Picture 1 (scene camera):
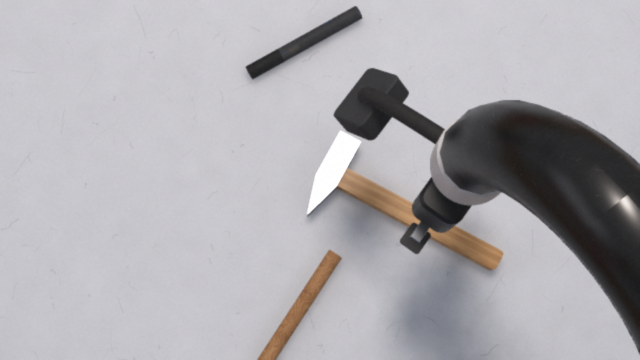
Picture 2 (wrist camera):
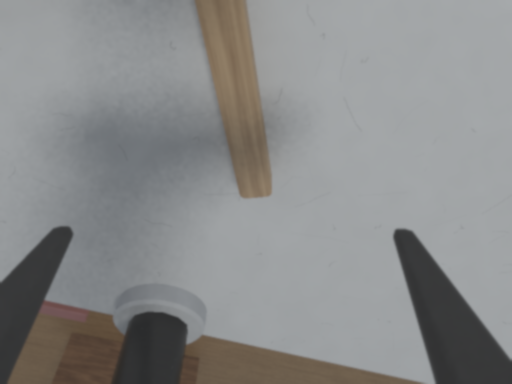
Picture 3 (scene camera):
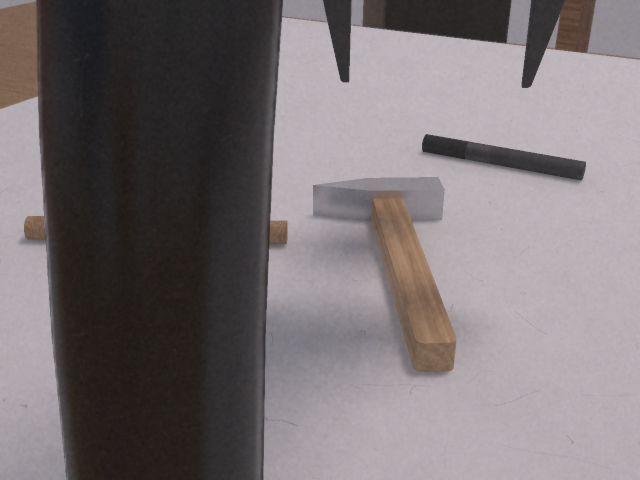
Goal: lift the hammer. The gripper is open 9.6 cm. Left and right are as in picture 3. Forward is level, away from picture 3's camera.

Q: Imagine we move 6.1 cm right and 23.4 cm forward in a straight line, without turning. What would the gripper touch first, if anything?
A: Nothing
